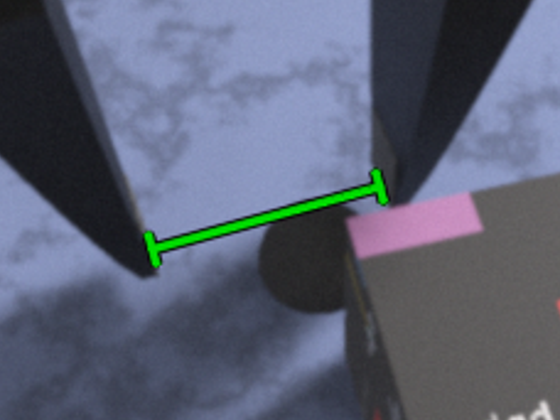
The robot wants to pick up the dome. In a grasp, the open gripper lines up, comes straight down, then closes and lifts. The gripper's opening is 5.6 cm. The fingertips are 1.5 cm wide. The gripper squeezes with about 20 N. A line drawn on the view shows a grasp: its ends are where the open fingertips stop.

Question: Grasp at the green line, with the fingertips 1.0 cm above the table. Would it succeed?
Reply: No
